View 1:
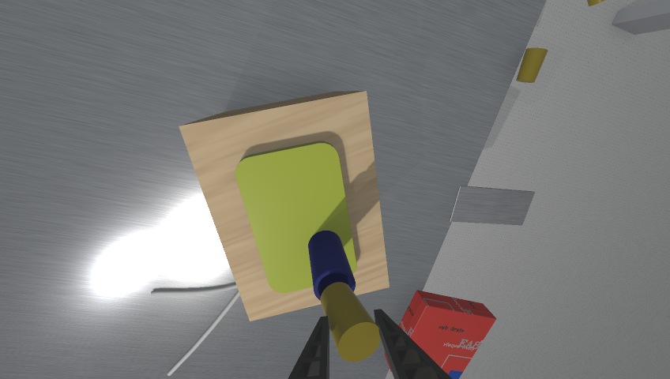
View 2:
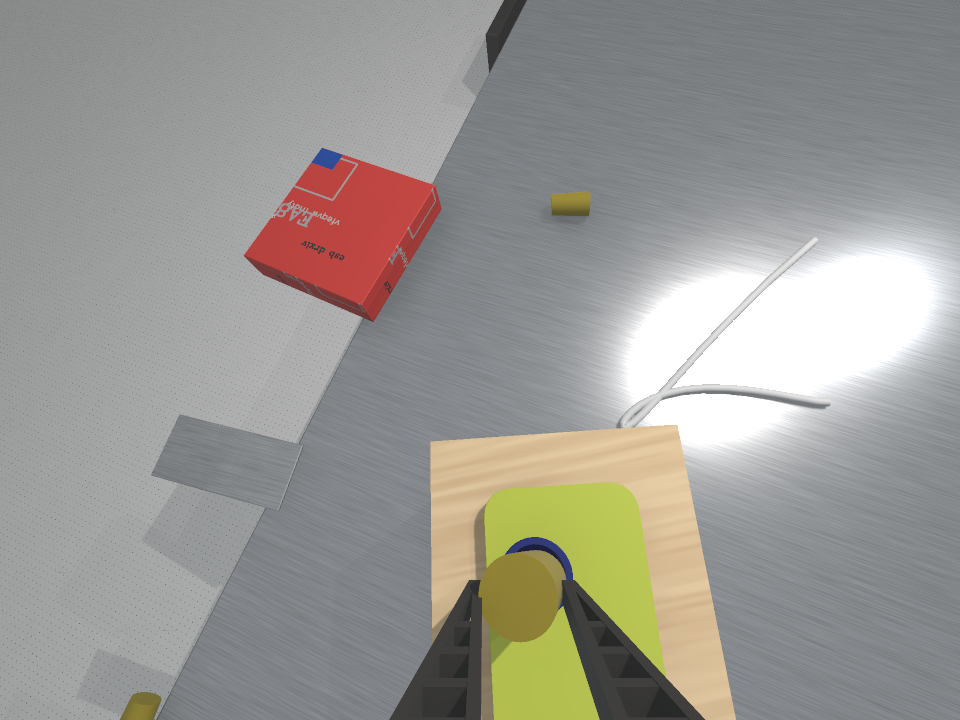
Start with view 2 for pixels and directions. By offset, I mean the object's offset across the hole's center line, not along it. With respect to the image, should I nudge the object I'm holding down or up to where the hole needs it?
up
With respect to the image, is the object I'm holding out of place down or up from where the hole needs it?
down
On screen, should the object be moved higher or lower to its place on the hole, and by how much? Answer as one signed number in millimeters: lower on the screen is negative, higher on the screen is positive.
+0.7 mm
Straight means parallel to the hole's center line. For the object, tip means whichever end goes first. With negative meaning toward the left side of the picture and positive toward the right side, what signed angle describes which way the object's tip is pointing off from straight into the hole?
+10°
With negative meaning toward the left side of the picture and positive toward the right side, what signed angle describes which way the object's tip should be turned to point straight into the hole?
-10°
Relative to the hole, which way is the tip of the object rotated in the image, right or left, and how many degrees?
Right, 10 degrees
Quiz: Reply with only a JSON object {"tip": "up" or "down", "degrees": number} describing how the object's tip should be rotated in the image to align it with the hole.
{"tip": "down", "degrees": 3}
